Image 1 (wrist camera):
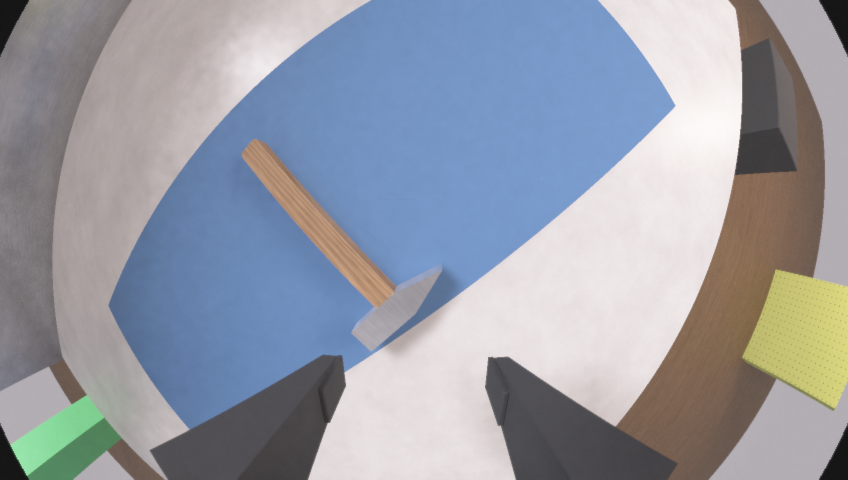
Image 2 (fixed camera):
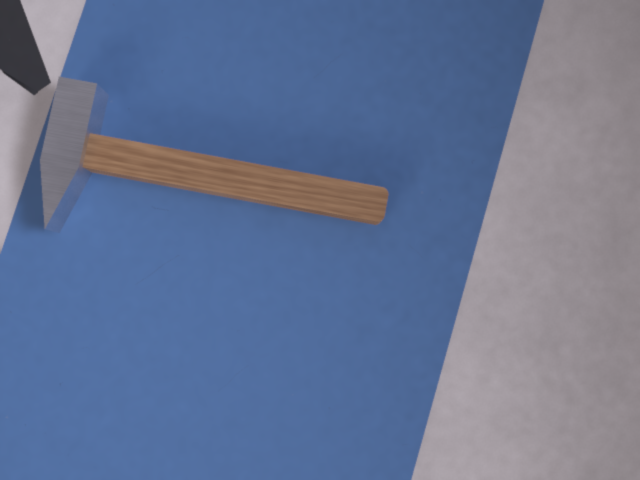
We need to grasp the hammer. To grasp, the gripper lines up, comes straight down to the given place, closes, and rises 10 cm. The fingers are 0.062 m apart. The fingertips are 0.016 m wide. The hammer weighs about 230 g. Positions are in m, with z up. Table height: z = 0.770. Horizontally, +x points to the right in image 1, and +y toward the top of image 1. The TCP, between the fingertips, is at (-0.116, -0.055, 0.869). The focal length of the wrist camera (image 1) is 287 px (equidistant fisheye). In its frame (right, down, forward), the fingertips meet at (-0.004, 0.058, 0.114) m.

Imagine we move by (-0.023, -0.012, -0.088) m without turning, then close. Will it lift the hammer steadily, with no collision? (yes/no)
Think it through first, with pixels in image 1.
Open fingertips: (346, 321) and (430, 323)
Their height above the table: 0.011 m
Way in: clear.
The fingers overlap it by 0.009 m from their tips.
Width at the pads: 0.041 m
Once gripped, the pads press on it head-on.
Weight: about 230 g
Center of mass: (383, 299), 0.017 m horizontally from the middle of where it's gripped
The pads can hold that.
Answer: yes

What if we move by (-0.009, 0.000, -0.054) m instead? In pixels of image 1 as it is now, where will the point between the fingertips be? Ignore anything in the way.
(403, 326)

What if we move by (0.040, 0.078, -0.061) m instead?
(485, 196)

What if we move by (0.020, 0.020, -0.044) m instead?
(453, 300)

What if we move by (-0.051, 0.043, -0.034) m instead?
(319, 262)
